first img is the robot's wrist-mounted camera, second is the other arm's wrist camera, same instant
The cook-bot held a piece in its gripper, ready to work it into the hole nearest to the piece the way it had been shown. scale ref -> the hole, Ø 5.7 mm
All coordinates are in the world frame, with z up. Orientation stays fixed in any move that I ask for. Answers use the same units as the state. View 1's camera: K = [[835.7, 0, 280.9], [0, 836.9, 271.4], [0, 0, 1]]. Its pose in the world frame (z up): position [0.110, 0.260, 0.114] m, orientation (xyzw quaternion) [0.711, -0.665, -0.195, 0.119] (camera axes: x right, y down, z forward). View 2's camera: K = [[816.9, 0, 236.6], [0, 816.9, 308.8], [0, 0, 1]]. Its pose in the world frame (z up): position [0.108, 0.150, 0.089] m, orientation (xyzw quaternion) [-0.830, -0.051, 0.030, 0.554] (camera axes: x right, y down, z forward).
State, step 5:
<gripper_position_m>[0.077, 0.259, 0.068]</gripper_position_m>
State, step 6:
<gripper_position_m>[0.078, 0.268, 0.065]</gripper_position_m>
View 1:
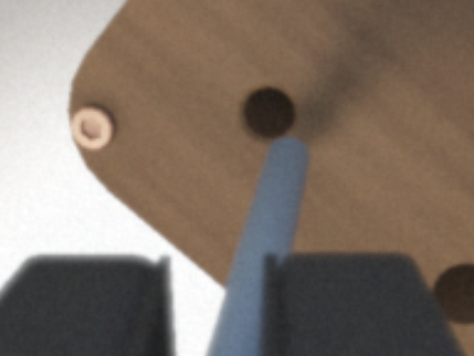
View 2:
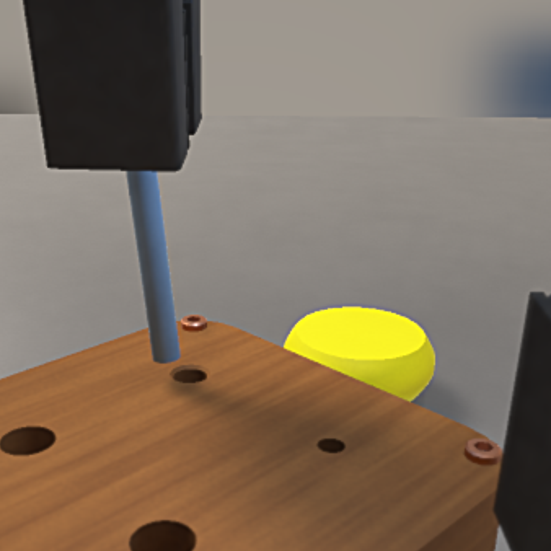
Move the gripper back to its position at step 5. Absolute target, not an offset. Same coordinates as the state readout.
[0.077, 0.259, 0.068]
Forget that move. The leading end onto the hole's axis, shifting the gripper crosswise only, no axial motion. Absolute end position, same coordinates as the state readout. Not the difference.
[0.081, 0.271, 0.065]
